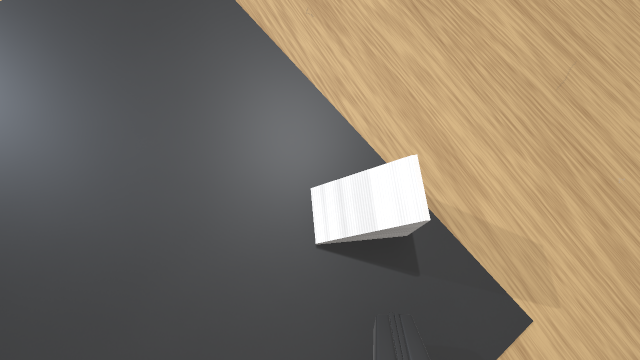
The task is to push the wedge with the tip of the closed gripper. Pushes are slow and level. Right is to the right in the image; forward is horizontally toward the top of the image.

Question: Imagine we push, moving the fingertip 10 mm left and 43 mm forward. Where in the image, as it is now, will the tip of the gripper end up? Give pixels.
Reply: (359, 208)

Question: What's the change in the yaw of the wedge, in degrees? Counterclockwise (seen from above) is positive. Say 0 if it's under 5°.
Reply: -20

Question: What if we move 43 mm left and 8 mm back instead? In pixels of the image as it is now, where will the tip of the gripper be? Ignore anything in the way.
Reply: (275, 342)
